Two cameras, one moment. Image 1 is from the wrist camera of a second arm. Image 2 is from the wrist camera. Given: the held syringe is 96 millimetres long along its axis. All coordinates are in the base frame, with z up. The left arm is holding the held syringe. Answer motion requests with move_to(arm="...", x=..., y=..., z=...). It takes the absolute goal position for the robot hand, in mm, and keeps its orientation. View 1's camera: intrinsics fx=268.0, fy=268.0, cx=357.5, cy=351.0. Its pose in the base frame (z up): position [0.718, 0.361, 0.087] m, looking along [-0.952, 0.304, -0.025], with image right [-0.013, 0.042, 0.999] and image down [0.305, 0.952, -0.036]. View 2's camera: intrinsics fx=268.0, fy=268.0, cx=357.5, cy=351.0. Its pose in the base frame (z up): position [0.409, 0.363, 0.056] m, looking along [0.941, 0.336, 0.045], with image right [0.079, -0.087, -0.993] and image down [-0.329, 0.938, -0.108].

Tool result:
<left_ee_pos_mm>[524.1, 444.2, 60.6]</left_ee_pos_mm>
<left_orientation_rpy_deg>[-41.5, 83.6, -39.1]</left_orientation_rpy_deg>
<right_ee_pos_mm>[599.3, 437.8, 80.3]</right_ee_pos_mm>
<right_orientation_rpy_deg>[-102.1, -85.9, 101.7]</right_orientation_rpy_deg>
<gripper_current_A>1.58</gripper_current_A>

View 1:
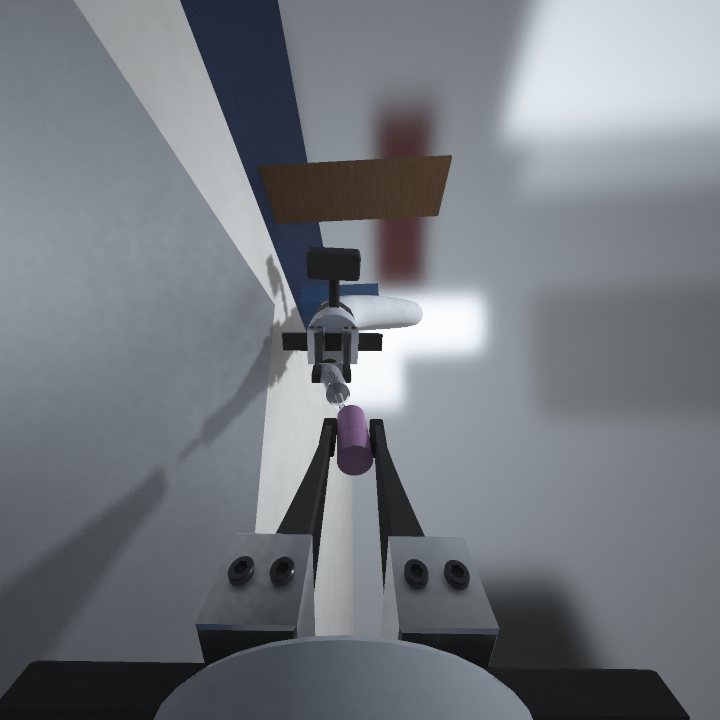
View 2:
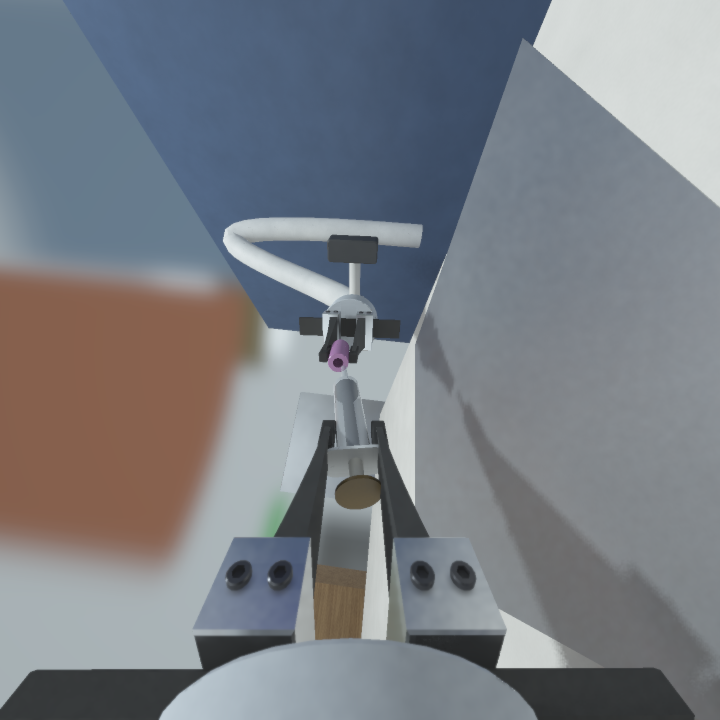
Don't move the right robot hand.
move_to(arm="right", x=599.3, y=437.8, z=80.3)
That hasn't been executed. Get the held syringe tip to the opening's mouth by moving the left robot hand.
move_to(arm="left", x=533.8, y=445.0, z=66.0)
